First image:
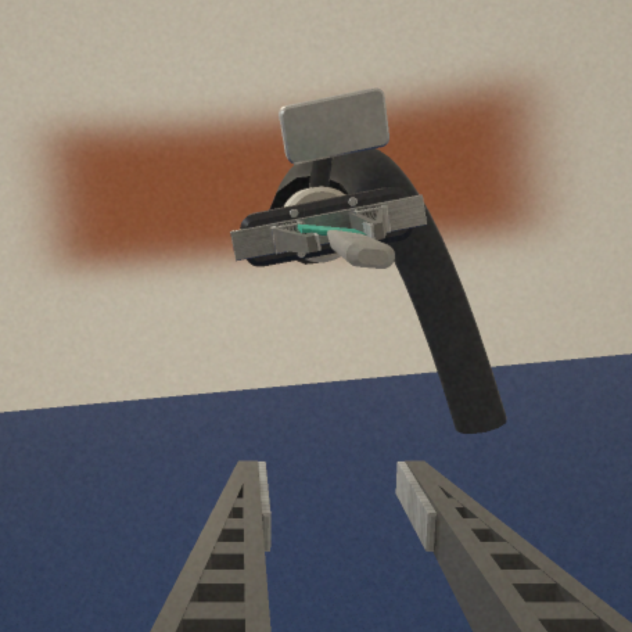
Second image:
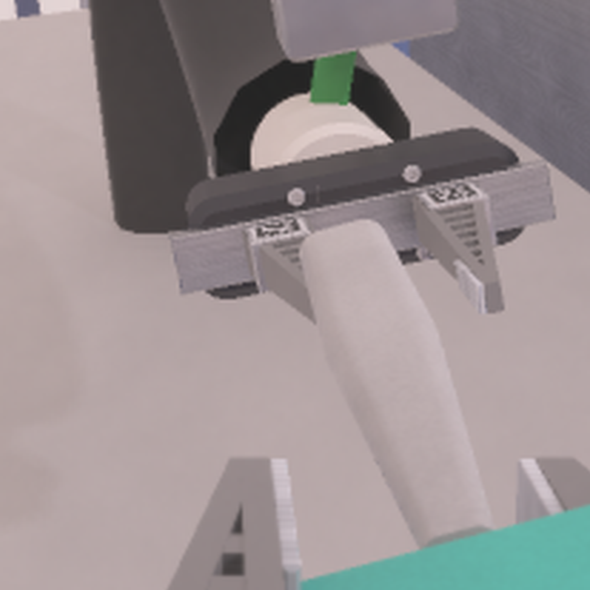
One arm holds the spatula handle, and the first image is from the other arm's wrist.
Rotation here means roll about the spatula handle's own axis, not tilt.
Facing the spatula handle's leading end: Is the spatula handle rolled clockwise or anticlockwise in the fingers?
Clockwise
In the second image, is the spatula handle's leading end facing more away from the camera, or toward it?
Away
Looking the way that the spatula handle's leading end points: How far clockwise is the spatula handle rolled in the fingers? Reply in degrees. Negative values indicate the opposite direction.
-16
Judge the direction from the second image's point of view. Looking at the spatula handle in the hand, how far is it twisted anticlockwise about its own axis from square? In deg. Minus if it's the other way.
+16
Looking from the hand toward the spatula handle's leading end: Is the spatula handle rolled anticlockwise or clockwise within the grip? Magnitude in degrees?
16° anticlockwise
